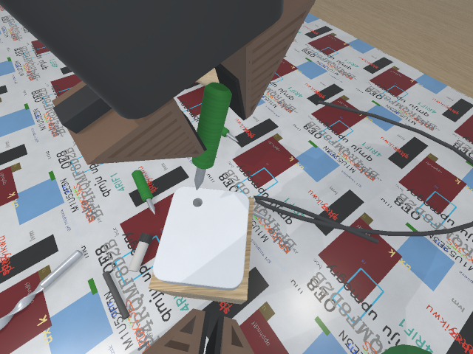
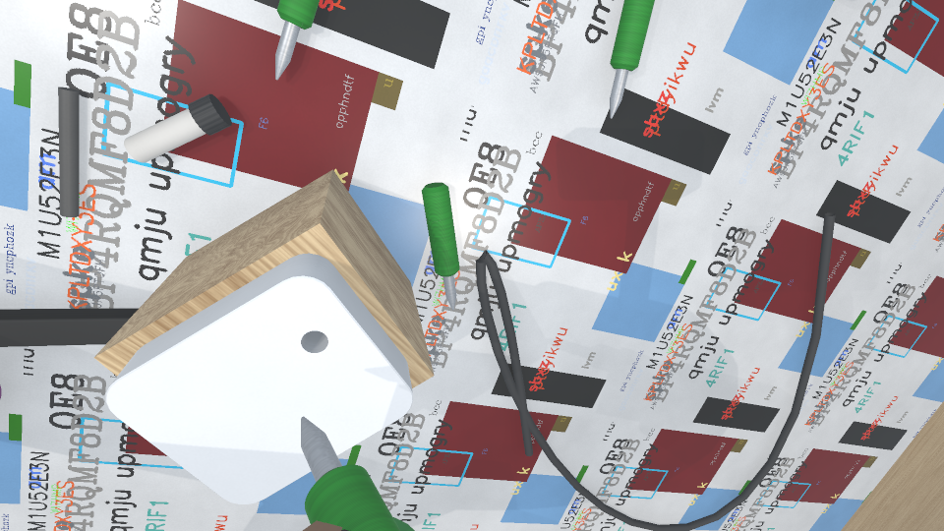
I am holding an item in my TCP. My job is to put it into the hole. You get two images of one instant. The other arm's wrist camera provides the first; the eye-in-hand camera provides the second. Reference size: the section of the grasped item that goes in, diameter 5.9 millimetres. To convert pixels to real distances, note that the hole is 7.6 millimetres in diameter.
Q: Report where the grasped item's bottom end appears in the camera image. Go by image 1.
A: (196,189)
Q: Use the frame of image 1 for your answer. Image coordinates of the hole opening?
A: (197,202)
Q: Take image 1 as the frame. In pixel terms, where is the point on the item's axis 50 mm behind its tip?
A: (211,124)
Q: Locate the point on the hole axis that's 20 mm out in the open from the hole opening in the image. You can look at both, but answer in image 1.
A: (194,190)
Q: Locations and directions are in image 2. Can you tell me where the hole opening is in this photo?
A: (314,342)
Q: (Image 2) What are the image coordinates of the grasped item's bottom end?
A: (302,418)
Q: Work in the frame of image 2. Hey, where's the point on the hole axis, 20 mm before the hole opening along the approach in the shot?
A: (308,384)
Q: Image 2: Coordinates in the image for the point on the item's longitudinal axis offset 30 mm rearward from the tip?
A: (347,512)
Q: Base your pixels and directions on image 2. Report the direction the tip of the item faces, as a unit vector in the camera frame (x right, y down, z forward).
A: [-0.57, -0.36, 0.74]
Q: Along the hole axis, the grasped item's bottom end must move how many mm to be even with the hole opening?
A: 27.2 mm
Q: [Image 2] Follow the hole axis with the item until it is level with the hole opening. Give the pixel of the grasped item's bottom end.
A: (312,355)
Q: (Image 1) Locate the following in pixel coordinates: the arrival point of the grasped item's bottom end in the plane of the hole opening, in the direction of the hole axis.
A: (201,206)
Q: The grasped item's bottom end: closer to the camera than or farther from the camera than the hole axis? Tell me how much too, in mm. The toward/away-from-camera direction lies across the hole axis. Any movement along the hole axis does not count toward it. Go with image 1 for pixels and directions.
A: closer, 4.2 mm
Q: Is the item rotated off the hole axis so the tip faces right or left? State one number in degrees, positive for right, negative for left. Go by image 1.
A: -18
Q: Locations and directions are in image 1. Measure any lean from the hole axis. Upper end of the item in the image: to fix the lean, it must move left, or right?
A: left
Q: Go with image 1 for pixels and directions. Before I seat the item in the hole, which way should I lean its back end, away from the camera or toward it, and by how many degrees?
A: Toward the camera, by 12 degrees.
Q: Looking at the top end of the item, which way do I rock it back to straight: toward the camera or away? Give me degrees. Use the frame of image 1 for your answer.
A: Toward the camera, 12°
